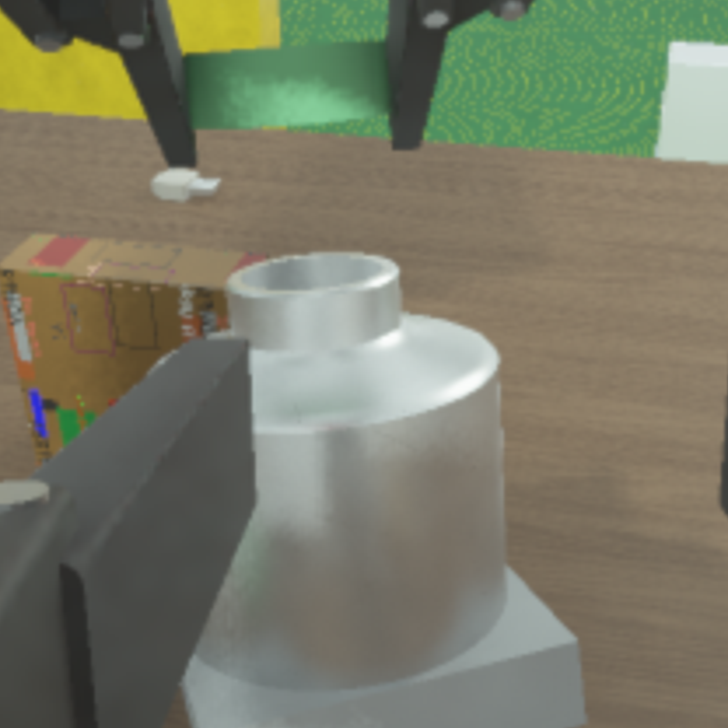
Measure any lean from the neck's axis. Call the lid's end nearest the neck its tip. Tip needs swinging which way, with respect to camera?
Away from the camera.
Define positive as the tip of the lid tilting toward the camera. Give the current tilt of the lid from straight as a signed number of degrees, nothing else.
3
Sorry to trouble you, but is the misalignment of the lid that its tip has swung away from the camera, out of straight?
No
